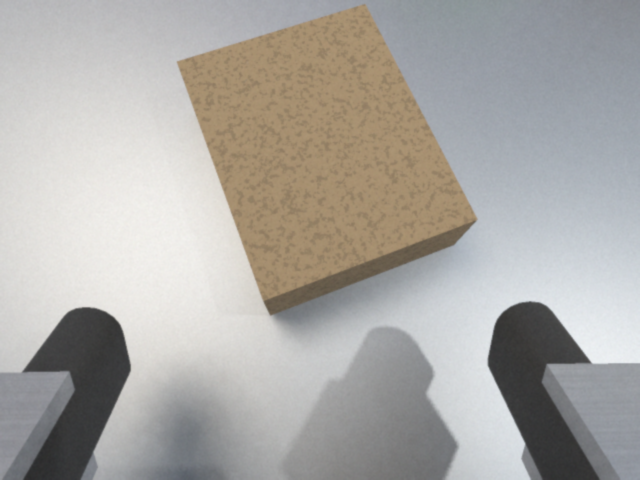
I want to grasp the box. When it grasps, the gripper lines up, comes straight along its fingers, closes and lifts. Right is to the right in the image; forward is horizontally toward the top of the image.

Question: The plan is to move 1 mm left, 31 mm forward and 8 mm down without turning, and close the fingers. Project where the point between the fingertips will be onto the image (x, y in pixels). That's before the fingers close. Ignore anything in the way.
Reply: [306, 224]

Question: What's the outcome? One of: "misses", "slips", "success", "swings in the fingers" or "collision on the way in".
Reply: slips

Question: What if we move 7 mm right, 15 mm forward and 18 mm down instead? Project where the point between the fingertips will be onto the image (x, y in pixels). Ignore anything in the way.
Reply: [336, 291]

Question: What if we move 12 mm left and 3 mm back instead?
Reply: [257, 354]
